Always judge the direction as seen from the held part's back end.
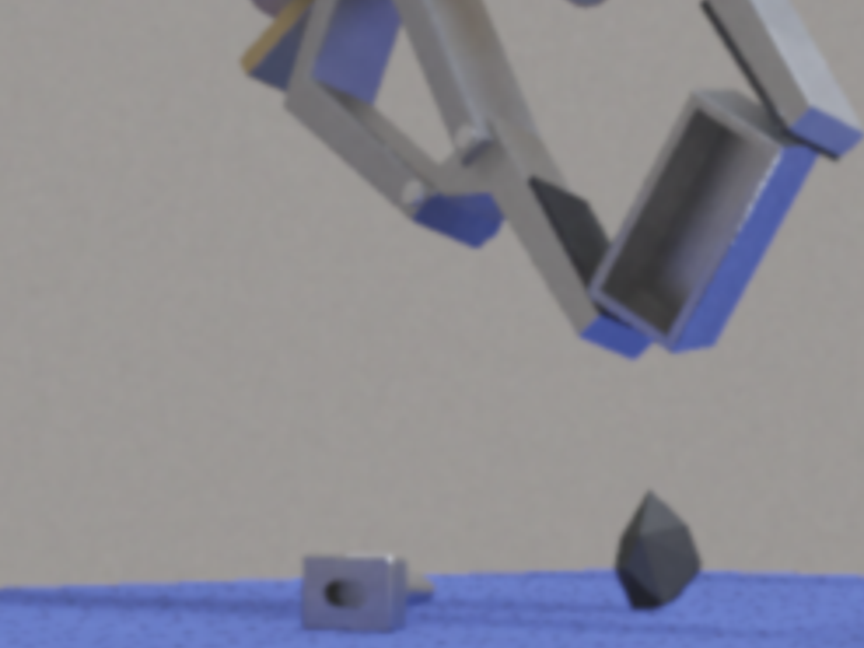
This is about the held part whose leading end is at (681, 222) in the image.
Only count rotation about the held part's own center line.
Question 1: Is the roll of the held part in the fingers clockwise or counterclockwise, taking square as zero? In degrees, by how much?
16° clockwise
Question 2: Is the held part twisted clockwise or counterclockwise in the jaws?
clockwise
